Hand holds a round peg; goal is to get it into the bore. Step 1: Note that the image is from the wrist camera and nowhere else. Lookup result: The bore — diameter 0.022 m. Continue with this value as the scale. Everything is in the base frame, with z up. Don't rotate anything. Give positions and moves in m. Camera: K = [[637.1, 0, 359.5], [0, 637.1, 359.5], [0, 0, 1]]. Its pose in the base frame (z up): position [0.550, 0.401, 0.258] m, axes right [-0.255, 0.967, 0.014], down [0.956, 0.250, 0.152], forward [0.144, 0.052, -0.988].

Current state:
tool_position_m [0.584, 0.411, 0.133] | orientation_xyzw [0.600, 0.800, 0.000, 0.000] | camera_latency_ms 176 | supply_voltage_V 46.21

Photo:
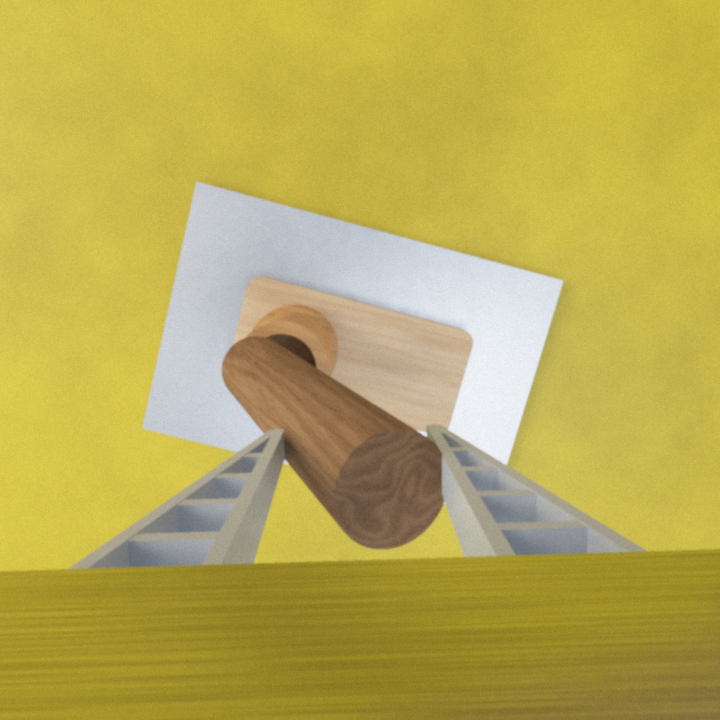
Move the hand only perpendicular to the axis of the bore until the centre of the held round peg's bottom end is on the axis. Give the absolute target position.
[0.583, 0.419, 0.133]
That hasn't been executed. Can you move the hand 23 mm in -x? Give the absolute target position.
[0.561, 0.411, 0.133]
